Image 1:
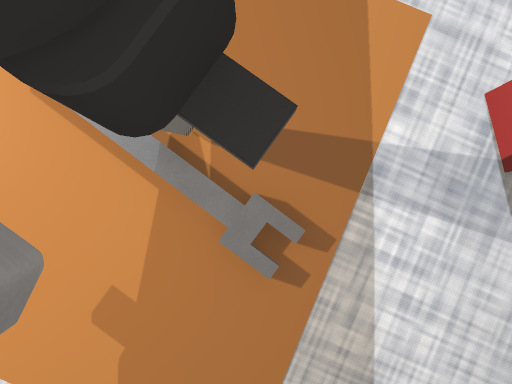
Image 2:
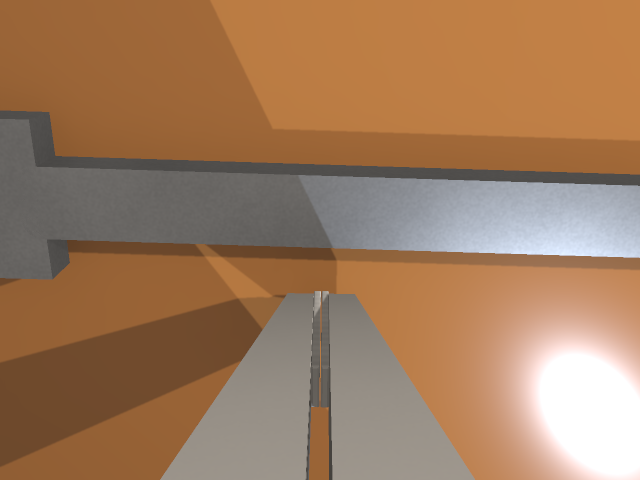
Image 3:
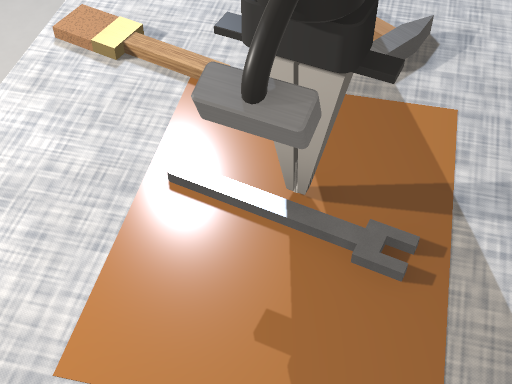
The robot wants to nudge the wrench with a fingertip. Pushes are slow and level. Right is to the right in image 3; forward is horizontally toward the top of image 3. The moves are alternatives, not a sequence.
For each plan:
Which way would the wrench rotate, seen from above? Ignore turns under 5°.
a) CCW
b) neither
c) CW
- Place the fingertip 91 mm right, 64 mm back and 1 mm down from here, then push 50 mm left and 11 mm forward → b
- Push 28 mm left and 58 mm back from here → a
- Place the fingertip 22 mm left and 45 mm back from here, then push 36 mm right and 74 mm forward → c
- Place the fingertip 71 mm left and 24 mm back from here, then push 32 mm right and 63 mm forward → c
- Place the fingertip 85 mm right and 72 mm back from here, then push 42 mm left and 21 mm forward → b
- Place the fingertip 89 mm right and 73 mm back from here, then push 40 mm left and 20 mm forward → b
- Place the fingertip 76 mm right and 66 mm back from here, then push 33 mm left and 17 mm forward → b
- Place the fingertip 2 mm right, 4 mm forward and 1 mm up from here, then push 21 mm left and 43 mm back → a
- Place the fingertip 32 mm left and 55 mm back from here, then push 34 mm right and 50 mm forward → c
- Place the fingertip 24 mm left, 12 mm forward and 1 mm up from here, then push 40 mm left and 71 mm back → a
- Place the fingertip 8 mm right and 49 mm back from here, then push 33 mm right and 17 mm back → b
